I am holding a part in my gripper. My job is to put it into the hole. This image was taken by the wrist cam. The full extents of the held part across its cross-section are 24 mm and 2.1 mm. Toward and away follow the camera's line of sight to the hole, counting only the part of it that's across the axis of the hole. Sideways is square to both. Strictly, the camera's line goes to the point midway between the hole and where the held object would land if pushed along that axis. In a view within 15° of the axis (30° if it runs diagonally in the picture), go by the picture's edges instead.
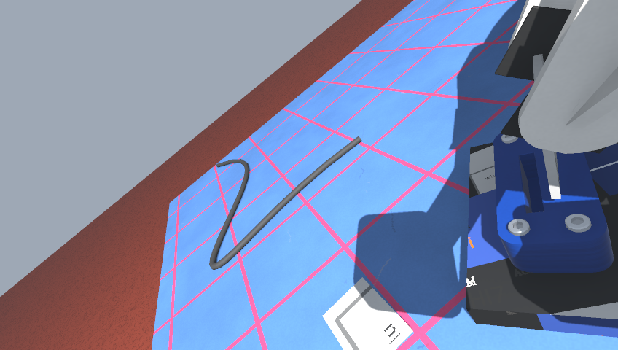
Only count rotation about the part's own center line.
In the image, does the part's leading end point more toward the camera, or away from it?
away

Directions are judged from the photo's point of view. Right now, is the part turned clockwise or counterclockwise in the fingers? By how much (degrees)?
clockwise, 4°

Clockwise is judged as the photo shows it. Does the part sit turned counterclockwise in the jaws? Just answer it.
no

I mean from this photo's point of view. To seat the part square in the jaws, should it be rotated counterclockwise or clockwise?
counterclockwise

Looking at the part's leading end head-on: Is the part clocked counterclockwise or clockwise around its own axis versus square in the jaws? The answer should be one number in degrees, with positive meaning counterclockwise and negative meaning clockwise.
4
